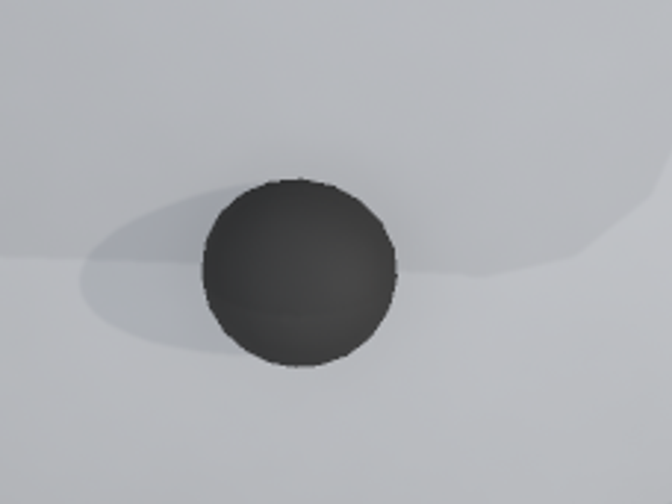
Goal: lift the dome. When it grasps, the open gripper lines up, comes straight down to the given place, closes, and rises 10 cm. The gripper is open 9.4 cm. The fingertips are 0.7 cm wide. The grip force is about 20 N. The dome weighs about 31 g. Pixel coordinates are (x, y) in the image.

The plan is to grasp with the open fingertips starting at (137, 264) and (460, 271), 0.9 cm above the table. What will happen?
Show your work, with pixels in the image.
Way in: clear.
The fingers overlap it by 2.1 cm from their tips.
Width at the pads: 5.4 cm
Once gripped, the pads press on it about 25° from head-on.
Weight: about 31 g
Center of mass: (297, 287), 0.5 cm horizontally from the middle of where it's gripped
The pads can hold that.
Answer: It's held firmly, and lifts cleanly.
